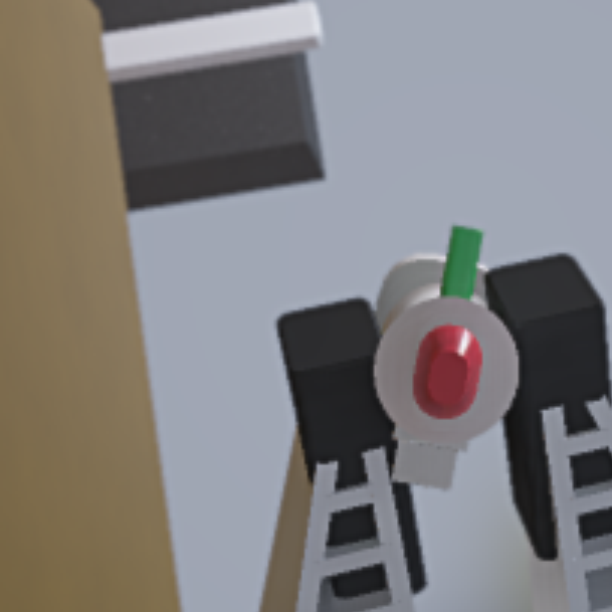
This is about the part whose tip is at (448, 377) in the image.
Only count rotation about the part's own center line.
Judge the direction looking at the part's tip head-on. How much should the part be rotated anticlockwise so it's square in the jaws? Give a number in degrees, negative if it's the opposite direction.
+22
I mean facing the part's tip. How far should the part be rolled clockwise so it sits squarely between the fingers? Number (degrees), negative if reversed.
-22
